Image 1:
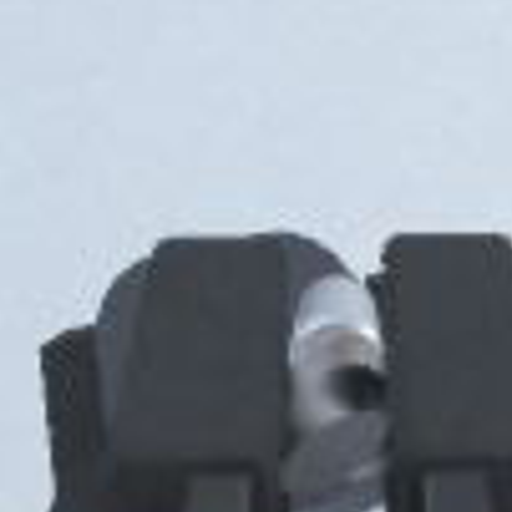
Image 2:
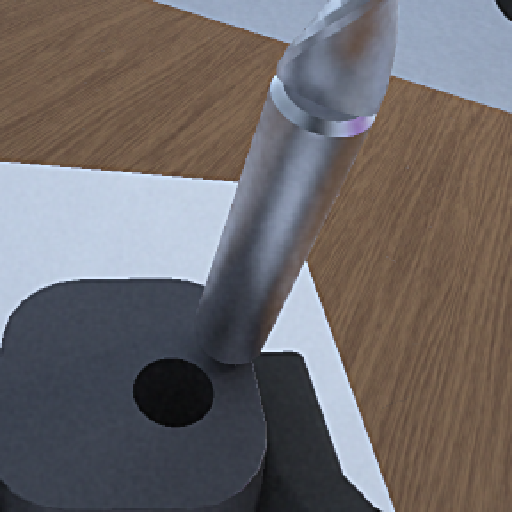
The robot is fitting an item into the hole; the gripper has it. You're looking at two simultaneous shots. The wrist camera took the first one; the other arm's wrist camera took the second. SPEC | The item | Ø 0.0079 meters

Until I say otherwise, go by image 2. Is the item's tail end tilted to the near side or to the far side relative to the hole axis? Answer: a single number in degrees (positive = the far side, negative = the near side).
-14

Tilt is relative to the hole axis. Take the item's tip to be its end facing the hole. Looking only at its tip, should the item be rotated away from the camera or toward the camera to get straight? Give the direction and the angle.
Toward the camera, 14°

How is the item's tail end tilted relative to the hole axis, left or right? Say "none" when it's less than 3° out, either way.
Right

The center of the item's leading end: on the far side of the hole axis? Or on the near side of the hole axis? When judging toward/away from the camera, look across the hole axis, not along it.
Far side

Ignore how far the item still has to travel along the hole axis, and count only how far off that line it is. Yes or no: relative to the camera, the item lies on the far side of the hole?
Yes

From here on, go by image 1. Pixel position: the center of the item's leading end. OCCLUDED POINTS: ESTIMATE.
(336, 314)

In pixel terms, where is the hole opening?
(284, 390)

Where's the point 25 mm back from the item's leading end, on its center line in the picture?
(335, 344)

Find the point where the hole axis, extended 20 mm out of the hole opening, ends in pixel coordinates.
(247, 368)

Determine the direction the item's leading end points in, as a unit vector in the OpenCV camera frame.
[0.01, -0.11, 0.99]

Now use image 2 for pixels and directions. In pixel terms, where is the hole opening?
(173, 390)

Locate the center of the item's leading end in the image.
(227, 333)

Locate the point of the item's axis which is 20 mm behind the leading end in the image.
(270, 227)

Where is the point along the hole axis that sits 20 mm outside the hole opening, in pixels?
(177, 241)

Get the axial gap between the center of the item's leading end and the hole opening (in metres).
0.0011

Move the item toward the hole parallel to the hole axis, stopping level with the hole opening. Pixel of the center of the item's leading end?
(227, 340)

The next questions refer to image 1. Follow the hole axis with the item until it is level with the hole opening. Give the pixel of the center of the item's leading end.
(337, 316)

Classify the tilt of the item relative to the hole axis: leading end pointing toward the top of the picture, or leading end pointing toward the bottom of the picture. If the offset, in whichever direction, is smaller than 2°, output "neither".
Up

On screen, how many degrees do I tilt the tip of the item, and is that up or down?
14°, down
